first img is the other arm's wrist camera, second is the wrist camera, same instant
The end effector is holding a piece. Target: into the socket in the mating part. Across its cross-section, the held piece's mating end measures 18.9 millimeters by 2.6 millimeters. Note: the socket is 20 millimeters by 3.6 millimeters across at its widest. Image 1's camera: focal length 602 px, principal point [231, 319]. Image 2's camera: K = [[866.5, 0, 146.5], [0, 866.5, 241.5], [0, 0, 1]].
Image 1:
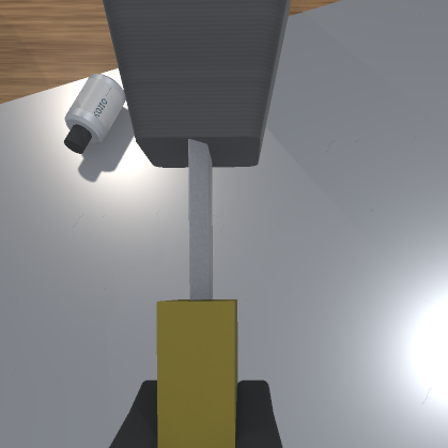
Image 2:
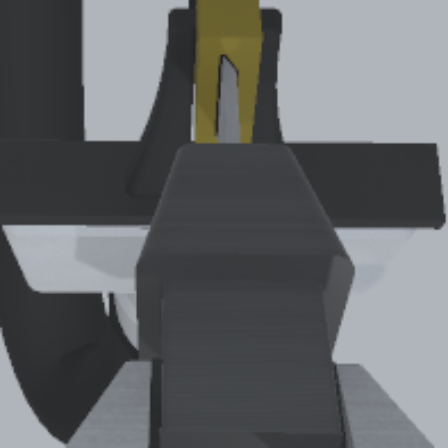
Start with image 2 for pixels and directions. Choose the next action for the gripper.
It's lined up and straight, so guide it straight in.
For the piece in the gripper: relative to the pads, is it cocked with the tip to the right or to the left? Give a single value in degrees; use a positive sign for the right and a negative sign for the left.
0
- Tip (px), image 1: [202, 299]
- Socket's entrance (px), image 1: [202, 300]
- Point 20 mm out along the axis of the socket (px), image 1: [201, 175]
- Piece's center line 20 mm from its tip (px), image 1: [202, 175]
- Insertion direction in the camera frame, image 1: [0.00, 1.00, 0.04]
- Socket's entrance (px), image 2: [226, 97]
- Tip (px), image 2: [226, 95]
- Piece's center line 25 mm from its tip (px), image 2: [231, 195]
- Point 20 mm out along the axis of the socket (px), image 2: [230, 174]
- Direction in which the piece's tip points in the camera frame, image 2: [0.03, -0.77, 0.64]
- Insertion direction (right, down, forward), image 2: [0.02, -0.77, 0.64]
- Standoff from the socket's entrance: 0 mm
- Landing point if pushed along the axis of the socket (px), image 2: [226, 95]
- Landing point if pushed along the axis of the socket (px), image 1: [203, 300]
